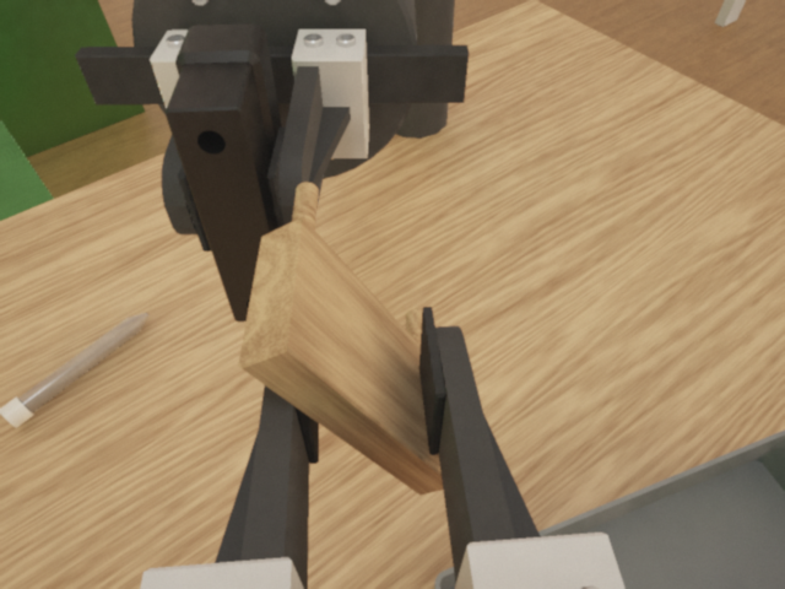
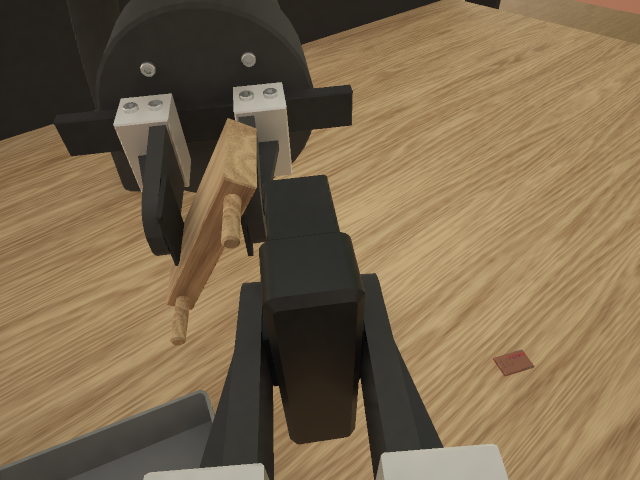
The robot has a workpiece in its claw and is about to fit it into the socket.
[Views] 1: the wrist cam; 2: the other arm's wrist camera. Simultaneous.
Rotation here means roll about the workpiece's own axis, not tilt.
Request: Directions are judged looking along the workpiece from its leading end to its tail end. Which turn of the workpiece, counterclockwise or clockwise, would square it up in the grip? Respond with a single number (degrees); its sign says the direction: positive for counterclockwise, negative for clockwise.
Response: 29
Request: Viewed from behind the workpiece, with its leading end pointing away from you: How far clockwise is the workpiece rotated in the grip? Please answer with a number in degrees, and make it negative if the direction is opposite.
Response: -29
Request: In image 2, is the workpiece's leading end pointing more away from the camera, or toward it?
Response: Toward
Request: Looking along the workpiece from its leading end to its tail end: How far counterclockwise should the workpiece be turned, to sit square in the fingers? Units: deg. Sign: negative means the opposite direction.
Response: 29
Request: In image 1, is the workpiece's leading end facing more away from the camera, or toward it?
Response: Away
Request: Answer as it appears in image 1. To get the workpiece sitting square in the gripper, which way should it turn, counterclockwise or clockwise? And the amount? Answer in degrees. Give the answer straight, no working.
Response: Clockwise, 29 deg
